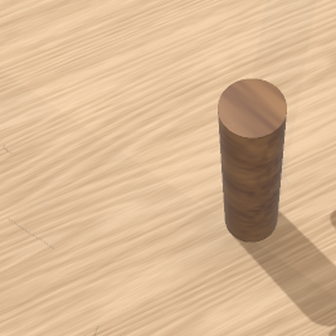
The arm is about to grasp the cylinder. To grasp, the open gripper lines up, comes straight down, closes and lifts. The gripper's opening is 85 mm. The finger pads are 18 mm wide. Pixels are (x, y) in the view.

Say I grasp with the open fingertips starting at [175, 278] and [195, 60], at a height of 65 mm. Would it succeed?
No.
